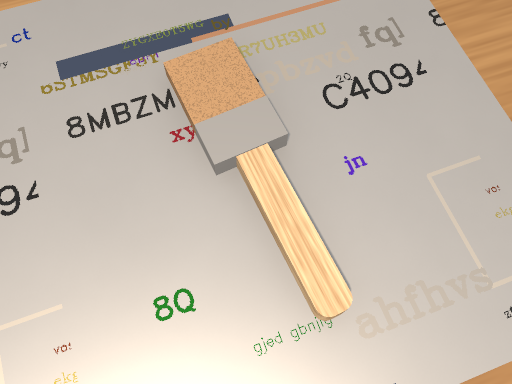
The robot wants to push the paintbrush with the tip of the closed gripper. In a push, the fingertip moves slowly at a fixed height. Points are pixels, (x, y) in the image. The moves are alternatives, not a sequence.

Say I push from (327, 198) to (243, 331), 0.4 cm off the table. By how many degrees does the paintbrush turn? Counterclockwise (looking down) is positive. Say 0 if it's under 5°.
-28

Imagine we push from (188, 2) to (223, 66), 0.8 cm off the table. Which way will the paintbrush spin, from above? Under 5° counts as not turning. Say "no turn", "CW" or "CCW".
no turn

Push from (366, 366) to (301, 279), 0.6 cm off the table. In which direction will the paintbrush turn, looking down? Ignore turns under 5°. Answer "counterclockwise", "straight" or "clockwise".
straight

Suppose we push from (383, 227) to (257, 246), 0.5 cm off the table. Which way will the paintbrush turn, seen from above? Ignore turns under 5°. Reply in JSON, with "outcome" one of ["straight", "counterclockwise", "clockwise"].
{"outcome": "clockwise"}

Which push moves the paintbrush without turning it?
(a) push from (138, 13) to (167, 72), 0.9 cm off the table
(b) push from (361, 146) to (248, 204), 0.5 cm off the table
(a)

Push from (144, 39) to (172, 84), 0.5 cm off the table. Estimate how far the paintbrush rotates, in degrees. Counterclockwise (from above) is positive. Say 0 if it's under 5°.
0
